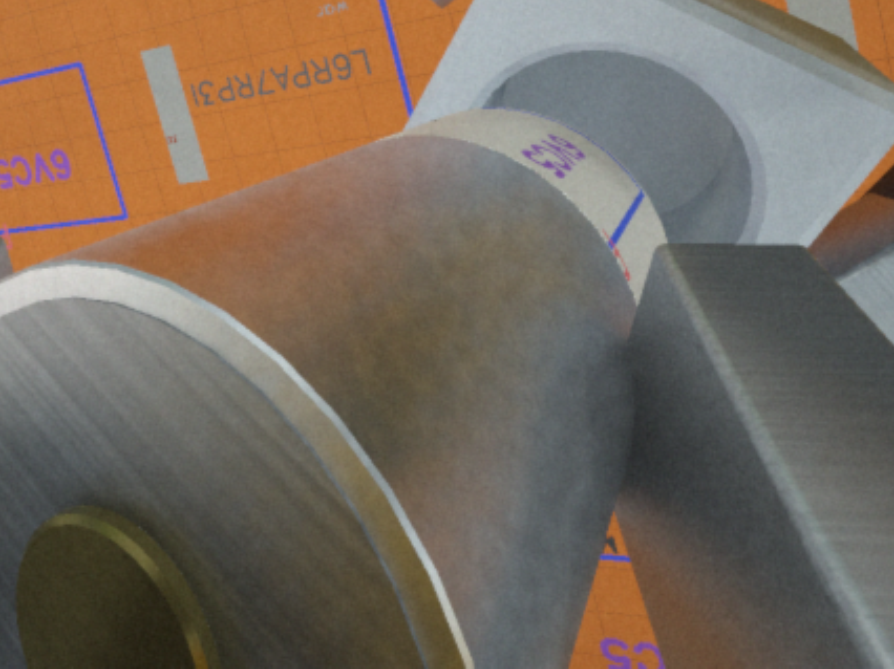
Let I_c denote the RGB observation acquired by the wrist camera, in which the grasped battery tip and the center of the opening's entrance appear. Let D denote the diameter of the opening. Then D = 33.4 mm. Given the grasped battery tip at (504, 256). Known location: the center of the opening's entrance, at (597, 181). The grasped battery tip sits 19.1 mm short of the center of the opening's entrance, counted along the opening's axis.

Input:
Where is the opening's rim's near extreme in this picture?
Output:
(638, 58)
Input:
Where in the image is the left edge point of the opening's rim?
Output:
(467, 138)
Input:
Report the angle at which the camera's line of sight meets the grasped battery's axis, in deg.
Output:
23°
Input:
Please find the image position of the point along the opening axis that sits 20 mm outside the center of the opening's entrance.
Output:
(583, 246)
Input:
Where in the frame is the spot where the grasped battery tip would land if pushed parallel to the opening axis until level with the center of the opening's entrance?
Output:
(529, 195)
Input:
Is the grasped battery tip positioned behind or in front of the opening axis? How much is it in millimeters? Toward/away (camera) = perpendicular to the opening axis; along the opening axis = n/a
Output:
behind, 4.8 mm
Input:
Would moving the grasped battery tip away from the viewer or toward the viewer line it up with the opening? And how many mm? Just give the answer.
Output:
toward, 4.8 mm
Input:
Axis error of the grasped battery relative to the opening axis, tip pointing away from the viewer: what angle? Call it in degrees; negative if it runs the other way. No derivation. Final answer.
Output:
6
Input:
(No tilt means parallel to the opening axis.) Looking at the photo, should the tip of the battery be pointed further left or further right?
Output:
It should be pointed further left.
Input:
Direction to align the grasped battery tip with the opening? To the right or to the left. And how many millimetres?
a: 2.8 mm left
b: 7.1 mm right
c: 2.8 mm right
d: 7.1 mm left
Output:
b
